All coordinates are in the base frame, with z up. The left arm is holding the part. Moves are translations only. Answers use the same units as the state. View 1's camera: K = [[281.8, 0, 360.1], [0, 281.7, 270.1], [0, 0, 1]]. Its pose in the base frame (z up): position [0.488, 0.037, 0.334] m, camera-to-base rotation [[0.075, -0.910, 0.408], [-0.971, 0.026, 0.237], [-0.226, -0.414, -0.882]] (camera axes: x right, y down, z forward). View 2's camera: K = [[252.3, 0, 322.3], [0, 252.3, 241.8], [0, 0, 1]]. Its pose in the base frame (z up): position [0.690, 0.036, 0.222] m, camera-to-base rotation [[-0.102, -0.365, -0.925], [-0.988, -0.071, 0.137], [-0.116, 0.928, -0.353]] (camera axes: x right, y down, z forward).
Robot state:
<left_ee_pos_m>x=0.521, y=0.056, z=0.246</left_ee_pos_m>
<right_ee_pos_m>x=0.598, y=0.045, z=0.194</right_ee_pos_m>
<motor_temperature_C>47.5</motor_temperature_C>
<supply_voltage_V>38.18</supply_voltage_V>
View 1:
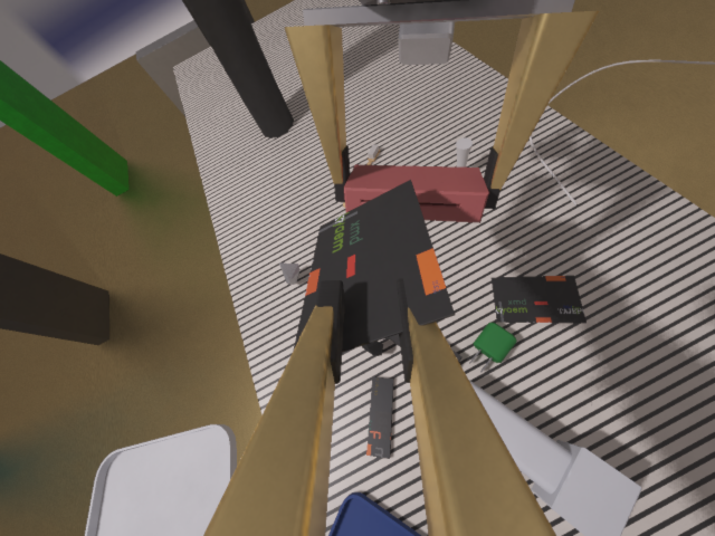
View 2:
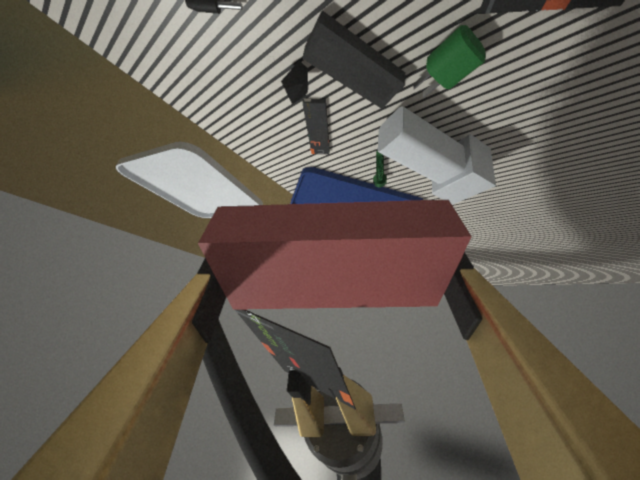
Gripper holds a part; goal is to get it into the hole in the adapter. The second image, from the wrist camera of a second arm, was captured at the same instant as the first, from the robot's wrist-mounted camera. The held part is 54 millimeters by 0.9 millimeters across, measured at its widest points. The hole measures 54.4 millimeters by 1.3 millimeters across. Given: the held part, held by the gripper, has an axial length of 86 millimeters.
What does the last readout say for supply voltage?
38.18 V

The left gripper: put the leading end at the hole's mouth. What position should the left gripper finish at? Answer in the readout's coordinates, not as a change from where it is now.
x=0.530, y=0.033, z=0.232
